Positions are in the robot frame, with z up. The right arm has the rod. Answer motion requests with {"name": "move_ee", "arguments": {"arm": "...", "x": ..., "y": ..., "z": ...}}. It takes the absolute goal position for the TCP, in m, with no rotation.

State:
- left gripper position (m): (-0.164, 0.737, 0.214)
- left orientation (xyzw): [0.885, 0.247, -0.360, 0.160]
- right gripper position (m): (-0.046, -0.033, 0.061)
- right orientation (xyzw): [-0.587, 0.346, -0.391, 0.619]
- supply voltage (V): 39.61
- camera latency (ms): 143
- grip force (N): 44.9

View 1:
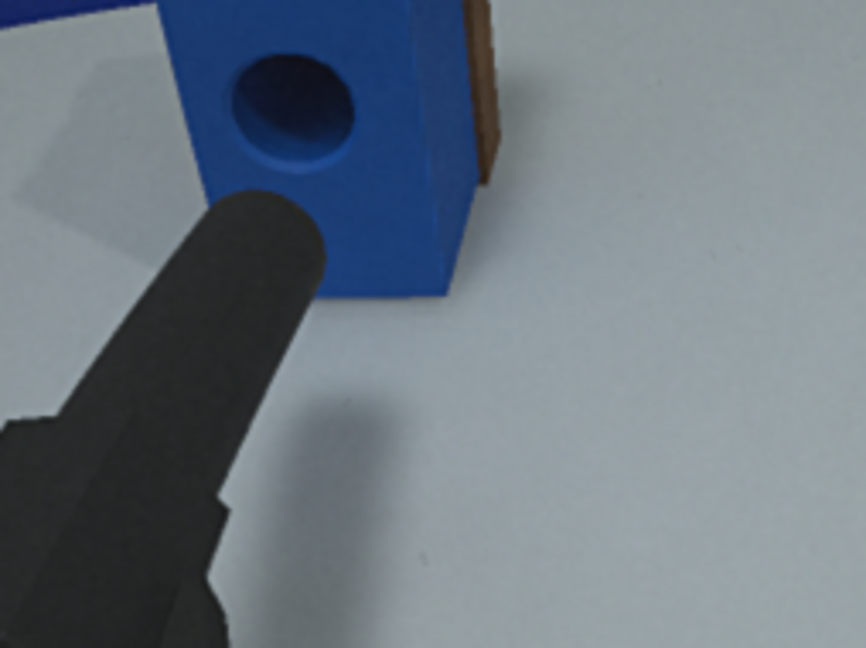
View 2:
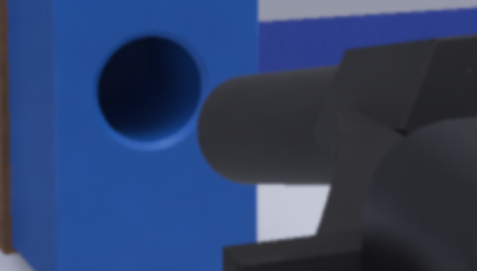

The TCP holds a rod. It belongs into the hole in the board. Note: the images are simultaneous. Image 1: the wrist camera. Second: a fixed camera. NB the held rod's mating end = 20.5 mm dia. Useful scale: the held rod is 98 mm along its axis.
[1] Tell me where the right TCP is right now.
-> (-0.046, -0.033, 0.061)
